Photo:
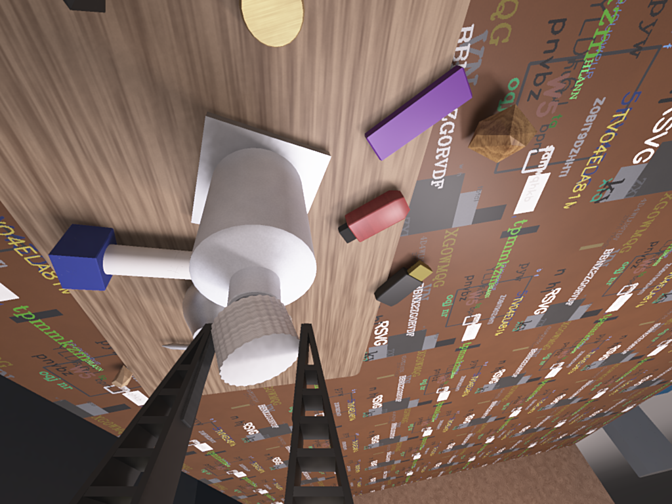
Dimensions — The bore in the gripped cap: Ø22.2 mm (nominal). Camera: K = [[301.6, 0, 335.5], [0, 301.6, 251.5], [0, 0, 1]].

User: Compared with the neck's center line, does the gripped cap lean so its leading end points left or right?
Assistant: left
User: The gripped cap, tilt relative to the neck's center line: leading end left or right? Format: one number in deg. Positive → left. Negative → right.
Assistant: 15
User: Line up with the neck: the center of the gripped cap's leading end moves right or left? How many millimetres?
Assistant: 1.3 mm right
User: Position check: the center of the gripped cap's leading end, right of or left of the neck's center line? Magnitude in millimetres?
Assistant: 1.3 mm left
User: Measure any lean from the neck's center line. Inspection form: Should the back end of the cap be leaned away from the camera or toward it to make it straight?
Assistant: The back end should be leaned 4° away from the camera.
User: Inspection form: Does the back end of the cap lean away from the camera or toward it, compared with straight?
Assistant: The back end leans 4° toward the camera.
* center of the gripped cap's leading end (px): [250, 321]
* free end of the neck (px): [254, 308]
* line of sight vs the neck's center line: 52 deg
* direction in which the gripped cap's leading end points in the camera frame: [-0.43, -0.61, 0.67]
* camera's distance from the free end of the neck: 12.1 cm
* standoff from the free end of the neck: 5.5 mm
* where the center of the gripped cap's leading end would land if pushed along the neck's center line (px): [251, 309]
